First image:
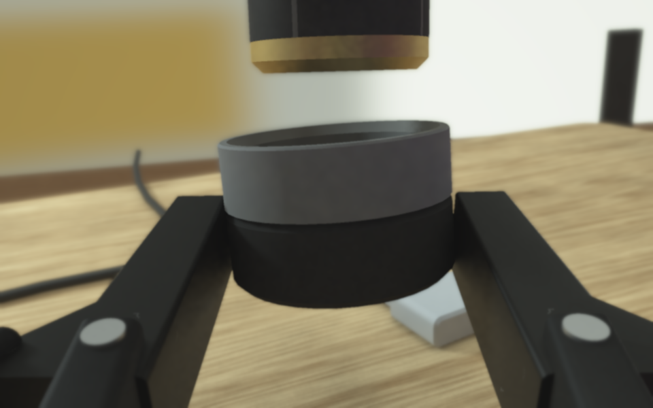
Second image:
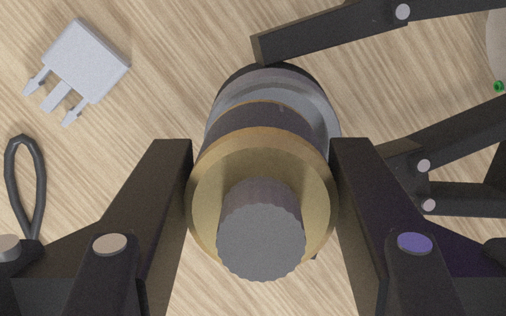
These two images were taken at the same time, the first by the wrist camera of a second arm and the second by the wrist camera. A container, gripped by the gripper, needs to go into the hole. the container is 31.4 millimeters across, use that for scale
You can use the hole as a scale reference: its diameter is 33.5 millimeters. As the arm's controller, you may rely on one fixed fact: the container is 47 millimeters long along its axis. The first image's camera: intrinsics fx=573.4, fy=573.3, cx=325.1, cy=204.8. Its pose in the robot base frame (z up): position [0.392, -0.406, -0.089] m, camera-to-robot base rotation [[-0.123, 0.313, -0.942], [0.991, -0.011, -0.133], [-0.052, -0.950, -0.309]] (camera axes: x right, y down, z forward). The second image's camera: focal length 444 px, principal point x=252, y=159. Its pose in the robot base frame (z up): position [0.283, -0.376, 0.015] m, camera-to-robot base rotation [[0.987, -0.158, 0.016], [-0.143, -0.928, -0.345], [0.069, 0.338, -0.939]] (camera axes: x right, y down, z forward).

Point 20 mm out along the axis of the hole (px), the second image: x=274, y=173
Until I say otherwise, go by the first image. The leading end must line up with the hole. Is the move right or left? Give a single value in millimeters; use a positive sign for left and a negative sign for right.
+2.1
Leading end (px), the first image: x=340, y=71
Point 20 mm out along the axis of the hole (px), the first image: x=323, y=14
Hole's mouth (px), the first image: x=332, y=131
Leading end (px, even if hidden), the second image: x=261, y=154
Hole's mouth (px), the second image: x=272, y=145
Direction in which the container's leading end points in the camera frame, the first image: [0.03, 0.97, 0.23]
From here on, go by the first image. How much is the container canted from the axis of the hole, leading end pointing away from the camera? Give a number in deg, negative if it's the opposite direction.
+1
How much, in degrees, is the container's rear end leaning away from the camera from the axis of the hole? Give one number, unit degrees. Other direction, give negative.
-1
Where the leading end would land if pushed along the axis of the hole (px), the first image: x=344, y=129
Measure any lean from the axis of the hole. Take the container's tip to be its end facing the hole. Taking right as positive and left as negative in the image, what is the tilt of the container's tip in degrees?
-3°
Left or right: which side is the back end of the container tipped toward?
Right
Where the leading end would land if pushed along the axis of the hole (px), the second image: x=260, y=140
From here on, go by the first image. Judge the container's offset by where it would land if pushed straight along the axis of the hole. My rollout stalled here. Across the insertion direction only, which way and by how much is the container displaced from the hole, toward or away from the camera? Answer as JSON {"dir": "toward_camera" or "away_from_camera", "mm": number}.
{"dir": "away_from_camera", "mm": 3.0}
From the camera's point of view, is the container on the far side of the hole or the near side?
The far side
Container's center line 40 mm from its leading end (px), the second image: x=260, y=224
